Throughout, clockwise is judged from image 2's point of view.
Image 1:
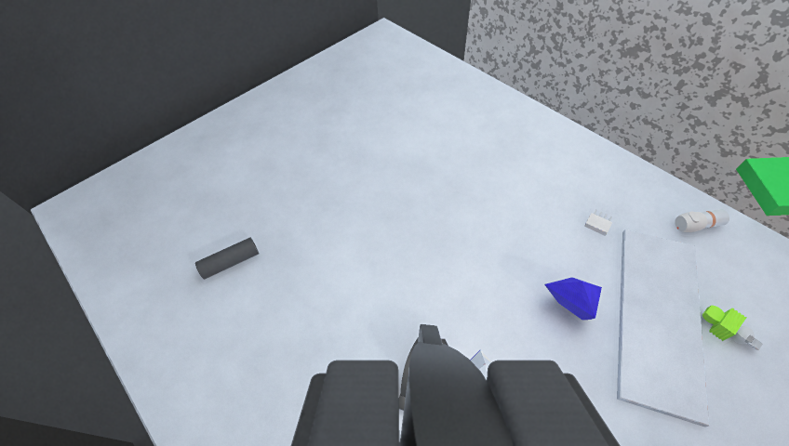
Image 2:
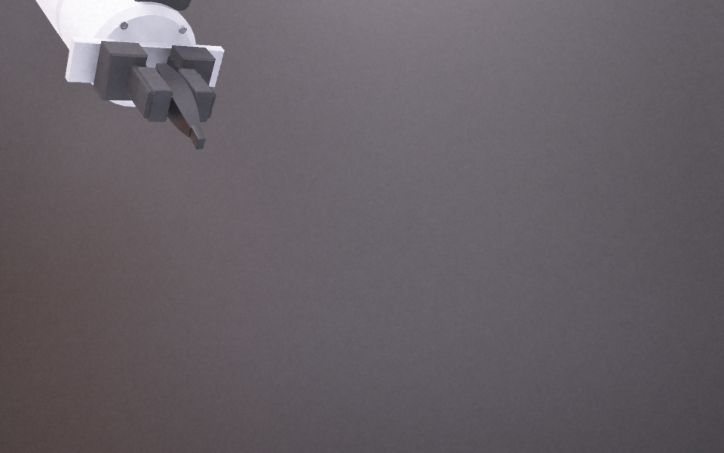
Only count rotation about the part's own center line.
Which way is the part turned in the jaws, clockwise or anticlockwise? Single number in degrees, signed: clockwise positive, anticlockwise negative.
-7

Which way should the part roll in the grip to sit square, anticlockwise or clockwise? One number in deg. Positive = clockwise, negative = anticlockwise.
7

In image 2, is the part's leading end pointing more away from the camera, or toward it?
Toward
